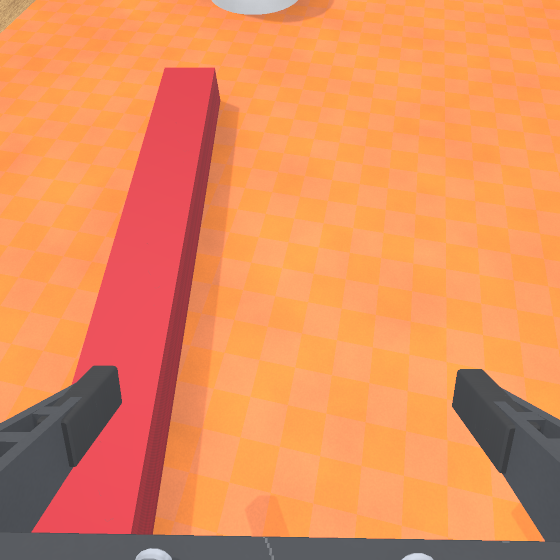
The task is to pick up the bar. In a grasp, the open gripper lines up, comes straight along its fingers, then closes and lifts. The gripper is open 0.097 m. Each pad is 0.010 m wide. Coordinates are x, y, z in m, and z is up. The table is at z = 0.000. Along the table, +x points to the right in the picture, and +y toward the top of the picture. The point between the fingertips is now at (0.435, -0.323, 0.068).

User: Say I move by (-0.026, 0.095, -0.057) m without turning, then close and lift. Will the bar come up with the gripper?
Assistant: No
